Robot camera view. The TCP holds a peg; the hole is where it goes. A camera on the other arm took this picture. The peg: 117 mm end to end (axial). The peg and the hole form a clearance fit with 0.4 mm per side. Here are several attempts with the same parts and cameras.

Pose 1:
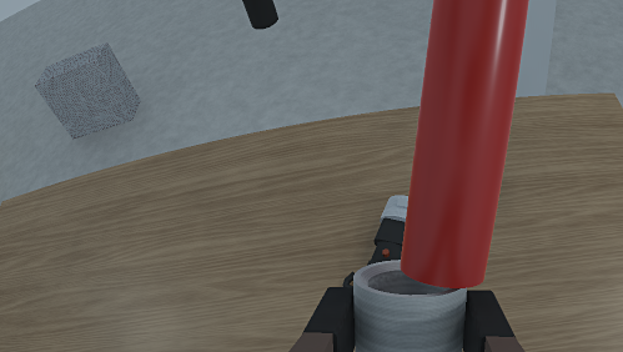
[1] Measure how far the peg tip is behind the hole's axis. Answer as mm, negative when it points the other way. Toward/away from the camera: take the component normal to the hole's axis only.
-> -2.7
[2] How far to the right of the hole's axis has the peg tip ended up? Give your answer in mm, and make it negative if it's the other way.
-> 8.9
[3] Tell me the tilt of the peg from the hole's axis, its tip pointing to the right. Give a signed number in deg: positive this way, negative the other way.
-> -6
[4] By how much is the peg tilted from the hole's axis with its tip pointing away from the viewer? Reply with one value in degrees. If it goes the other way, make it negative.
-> 2

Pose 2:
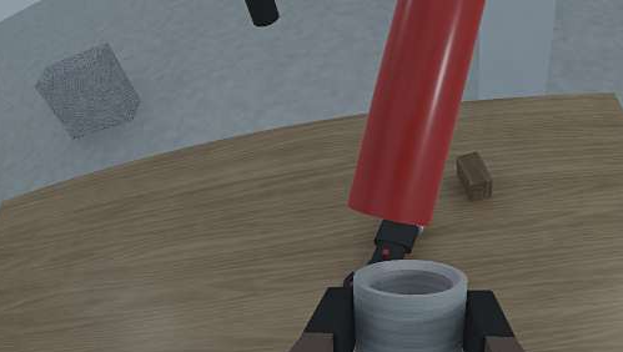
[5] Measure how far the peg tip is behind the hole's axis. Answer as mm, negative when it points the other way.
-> 1.1
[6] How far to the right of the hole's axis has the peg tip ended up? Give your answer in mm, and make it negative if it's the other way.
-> -6.3
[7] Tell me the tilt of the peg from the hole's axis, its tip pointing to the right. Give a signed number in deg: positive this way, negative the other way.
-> -13
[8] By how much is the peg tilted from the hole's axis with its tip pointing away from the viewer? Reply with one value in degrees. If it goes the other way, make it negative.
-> -6

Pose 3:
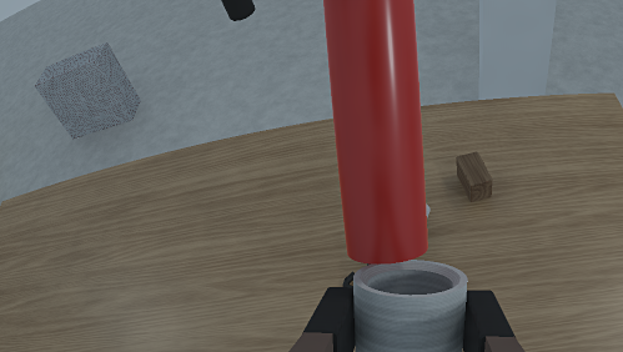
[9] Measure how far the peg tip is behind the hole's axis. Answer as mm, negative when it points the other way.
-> 5.6
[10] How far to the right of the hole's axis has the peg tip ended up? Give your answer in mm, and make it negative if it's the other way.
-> -6.7
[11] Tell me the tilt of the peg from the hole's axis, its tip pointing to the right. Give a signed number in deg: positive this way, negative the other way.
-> 4
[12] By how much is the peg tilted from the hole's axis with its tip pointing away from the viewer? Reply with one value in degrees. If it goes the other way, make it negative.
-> 4

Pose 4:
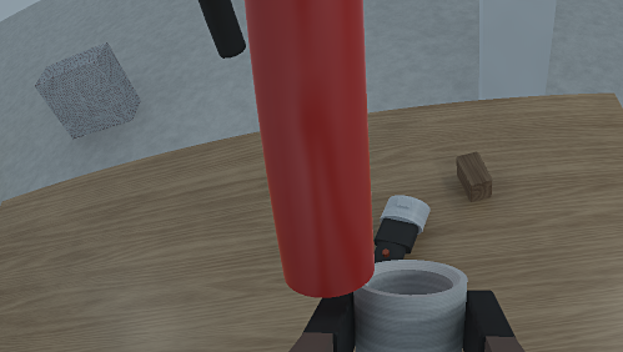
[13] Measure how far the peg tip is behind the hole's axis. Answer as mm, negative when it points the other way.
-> -11.9
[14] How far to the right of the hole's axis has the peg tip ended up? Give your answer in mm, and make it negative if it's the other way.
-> -22.0
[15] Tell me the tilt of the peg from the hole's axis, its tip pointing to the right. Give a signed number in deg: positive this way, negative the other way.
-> 2
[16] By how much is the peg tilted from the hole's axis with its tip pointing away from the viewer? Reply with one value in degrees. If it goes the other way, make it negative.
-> 17

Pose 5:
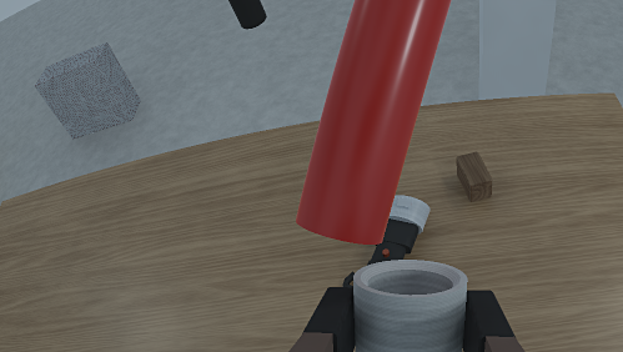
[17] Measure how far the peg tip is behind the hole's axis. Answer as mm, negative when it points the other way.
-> -5.6
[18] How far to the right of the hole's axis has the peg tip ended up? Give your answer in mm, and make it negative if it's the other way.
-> -19.6
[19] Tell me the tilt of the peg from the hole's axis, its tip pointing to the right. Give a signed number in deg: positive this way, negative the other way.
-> -15
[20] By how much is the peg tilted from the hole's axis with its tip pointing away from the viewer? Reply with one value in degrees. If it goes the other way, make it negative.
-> -3

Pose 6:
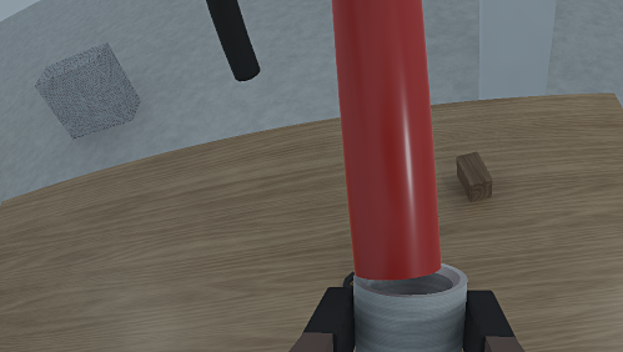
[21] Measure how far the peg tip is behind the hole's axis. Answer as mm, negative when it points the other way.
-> -5.6
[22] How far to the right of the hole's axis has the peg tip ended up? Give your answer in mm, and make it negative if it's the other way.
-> -3.5
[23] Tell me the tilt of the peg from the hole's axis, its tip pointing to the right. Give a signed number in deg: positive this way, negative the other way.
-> 5
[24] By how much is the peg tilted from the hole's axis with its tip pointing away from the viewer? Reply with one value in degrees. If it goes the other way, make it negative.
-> -5

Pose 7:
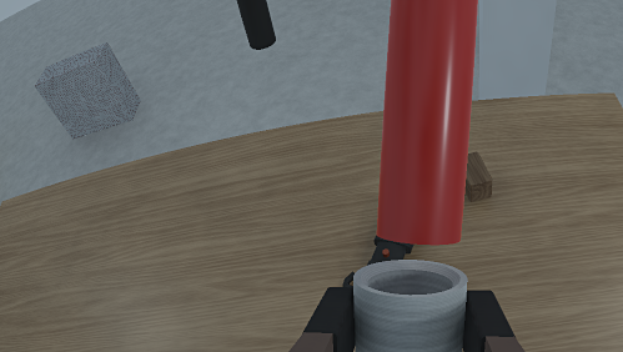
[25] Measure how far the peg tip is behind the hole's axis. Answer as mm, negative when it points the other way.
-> 1.1
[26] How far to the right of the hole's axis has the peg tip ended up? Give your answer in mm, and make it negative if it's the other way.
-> 2.1
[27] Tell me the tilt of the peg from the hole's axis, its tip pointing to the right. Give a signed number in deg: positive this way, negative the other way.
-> -3
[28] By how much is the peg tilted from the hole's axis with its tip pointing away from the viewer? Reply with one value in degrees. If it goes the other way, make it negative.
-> -5

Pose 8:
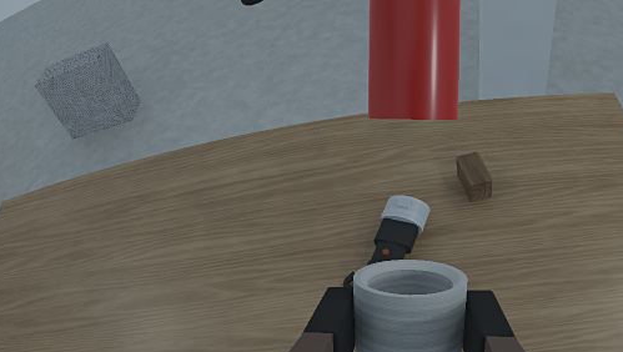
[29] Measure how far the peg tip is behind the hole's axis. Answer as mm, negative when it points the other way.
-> 0.0
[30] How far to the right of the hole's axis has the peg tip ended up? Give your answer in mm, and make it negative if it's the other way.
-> 0.0
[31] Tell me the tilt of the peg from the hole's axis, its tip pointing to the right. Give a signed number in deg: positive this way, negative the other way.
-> 0
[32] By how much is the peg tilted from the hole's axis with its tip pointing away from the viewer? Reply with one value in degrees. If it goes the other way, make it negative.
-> 0
